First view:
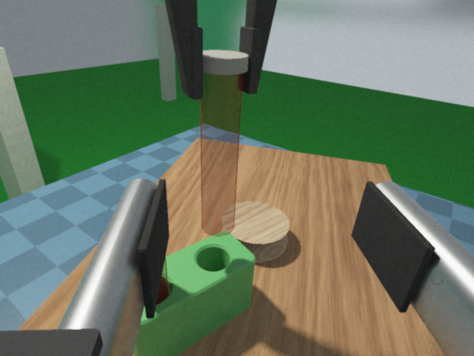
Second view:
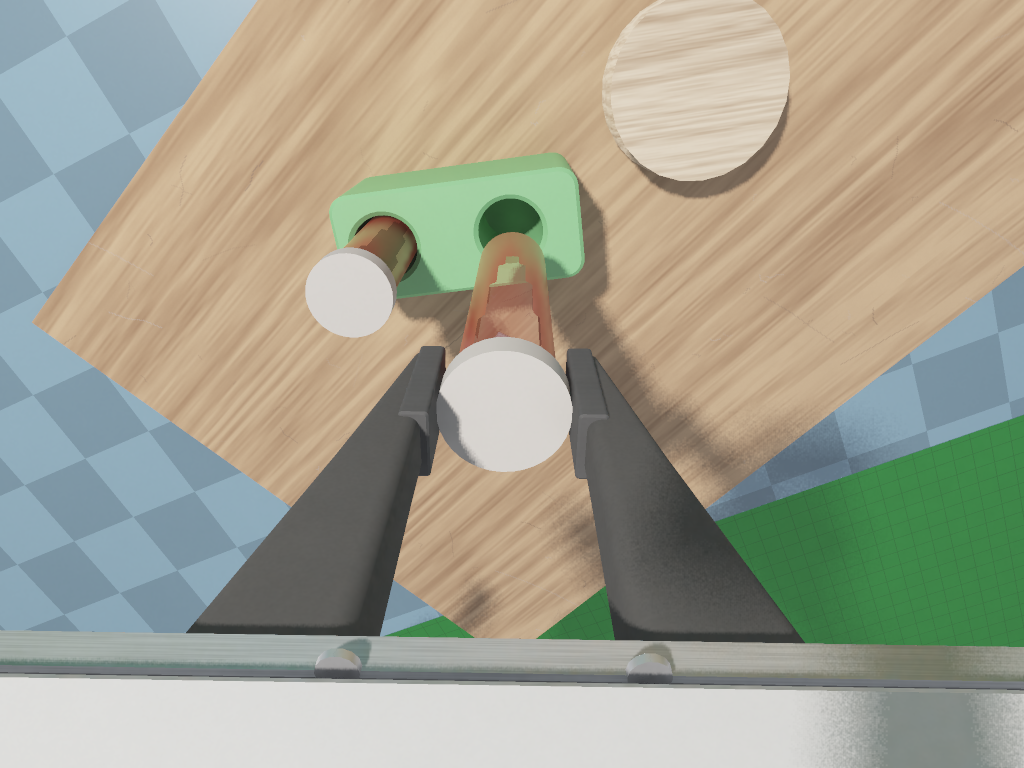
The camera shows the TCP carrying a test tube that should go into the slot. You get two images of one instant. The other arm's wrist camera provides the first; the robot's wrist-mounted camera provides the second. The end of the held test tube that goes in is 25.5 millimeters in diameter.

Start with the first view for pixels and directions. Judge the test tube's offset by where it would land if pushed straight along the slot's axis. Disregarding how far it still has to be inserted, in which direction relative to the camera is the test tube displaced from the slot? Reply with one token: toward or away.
toward
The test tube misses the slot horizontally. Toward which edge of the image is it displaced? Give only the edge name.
right
